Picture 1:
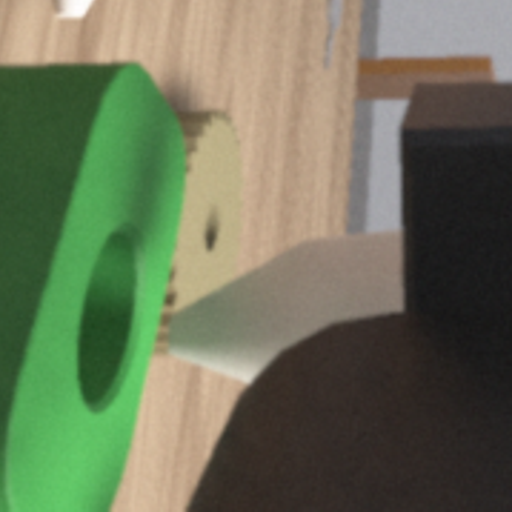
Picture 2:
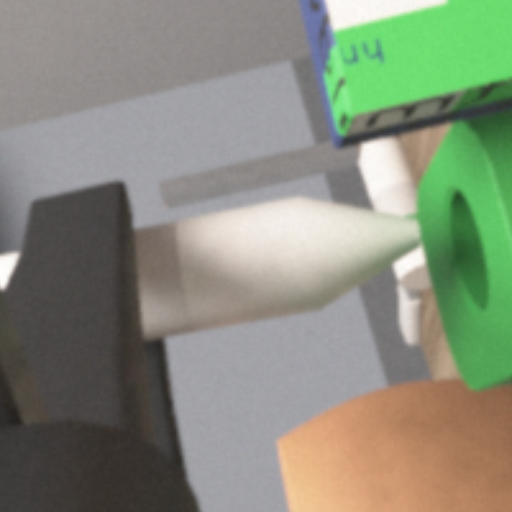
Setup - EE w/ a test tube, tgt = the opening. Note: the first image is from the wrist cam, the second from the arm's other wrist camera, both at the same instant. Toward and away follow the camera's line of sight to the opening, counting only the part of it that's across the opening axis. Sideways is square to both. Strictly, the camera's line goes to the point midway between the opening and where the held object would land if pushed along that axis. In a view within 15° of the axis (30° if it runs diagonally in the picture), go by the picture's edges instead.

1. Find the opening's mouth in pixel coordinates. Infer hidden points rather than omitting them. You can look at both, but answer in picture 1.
(114, 314)
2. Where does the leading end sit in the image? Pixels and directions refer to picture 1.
(172, 333)
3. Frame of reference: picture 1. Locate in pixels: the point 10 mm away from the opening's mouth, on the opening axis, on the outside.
(193, 312)
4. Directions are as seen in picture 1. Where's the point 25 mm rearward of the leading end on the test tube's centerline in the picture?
(368, 311)
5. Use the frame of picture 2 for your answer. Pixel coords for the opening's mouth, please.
(464, 251)
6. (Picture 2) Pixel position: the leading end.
(416, 233)
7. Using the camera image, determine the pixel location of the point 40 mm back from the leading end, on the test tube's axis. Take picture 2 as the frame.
(171, 279)
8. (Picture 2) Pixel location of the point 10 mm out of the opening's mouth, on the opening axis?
(400, 264)
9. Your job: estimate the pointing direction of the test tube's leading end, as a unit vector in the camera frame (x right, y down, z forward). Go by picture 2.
[0.96, -0.18, -0.23]
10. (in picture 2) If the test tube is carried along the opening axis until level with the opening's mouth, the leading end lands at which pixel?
(459, 224)
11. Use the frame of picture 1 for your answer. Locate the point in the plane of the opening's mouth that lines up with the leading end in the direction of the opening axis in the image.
(121, 335)
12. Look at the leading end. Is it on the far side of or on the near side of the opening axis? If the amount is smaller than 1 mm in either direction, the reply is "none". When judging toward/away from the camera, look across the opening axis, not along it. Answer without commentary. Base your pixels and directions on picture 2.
none
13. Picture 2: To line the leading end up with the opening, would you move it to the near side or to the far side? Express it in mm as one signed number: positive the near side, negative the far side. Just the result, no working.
-0.4
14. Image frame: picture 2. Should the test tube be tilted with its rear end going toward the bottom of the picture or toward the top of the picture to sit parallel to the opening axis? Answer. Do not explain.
Down
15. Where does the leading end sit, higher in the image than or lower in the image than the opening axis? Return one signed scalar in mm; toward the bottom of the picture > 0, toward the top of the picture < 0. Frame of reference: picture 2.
-4.4
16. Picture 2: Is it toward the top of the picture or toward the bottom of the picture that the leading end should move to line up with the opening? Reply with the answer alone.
Down
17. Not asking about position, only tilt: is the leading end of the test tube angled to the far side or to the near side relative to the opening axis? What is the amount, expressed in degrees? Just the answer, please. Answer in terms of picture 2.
Near side, 6°
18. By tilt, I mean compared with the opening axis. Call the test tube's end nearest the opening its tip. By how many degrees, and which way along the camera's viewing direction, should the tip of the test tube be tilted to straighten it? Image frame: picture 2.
6° away from the camera
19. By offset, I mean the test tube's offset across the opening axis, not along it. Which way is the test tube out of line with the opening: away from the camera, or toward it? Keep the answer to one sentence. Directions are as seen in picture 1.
It is out of line away from the camera.
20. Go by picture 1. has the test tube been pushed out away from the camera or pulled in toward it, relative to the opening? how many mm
pushed out away from the camera, 3.7 mm
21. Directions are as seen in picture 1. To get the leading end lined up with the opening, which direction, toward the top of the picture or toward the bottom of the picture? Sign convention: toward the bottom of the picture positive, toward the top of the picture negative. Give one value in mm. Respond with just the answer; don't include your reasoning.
-2.4
